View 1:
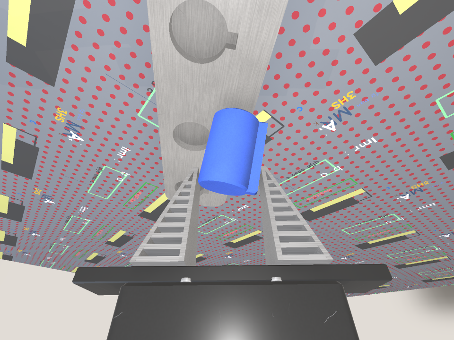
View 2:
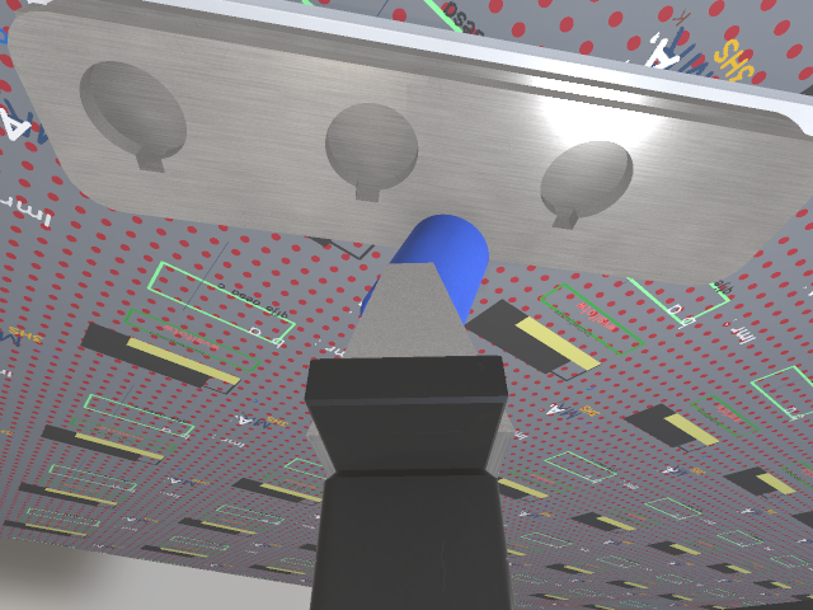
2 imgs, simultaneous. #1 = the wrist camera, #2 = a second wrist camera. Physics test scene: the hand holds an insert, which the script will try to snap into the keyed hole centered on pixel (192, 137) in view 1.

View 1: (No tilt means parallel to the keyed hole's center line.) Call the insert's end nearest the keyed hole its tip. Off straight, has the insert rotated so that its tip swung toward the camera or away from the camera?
Toward the camera
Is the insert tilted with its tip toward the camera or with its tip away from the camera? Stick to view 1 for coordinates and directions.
It's tilted 20° with its tip toward the camera.
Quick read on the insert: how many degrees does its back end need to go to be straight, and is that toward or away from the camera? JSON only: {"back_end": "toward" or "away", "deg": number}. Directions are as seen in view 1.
{"back_end": "toward", "deg": 20}
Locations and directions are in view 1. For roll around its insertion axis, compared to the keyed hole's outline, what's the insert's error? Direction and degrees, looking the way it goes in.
Counterclockwise 10°
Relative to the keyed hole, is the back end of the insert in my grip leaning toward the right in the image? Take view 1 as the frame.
No
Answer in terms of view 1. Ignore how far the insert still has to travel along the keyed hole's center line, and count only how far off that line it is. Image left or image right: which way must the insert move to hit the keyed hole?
Image left
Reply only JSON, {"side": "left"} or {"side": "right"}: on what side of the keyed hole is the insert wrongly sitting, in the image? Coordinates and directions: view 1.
{"side": "right"}
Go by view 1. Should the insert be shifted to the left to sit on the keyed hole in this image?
Yes
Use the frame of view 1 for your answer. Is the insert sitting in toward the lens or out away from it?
in
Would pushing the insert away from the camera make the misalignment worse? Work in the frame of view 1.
No
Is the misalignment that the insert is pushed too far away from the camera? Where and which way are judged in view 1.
No
